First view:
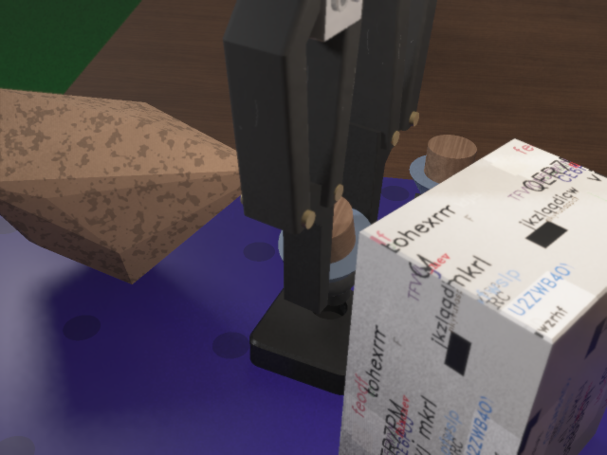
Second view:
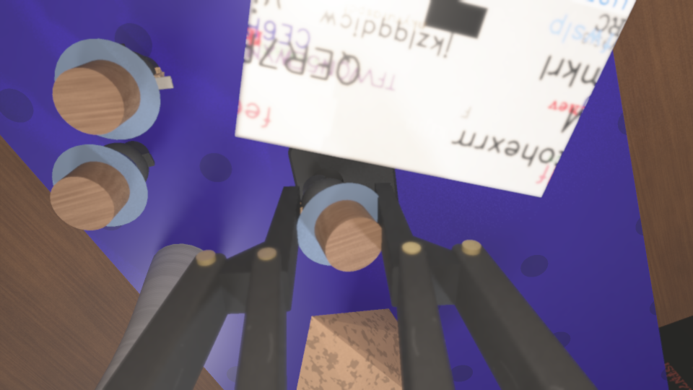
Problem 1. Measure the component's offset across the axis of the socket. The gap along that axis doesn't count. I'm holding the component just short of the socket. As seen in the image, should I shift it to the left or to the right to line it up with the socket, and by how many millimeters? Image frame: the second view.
To the right, 4.0 mm
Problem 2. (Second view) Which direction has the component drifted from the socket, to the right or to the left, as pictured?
It has drifted to the left.
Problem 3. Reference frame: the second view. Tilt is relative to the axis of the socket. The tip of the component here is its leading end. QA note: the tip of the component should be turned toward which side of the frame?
Right
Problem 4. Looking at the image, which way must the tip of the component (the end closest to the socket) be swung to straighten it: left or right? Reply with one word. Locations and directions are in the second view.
right
